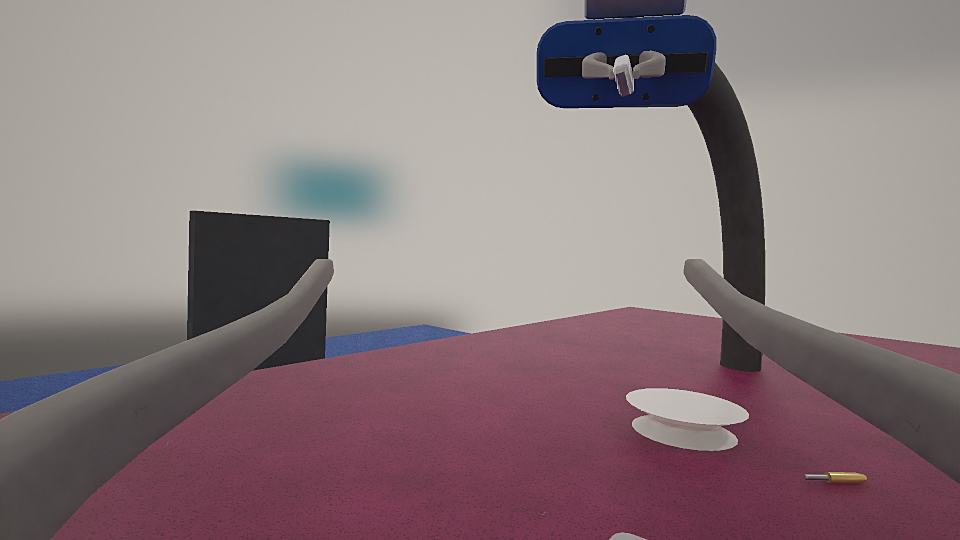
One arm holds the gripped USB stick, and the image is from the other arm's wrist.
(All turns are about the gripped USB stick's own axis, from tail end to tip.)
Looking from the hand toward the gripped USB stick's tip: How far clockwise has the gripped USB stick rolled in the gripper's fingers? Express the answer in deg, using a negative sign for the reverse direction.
18
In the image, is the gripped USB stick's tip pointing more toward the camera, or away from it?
toward
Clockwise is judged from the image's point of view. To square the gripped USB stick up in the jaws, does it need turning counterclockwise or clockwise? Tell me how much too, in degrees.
clockwise, 18 degrees
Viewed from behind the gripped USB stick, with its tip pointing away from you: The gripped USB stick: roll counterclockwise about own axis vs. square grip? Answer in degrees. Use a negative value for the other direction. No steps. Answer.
-18
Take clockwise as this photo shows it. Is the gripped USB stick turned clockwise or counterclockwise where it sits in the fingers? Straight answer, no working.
counterclockwise
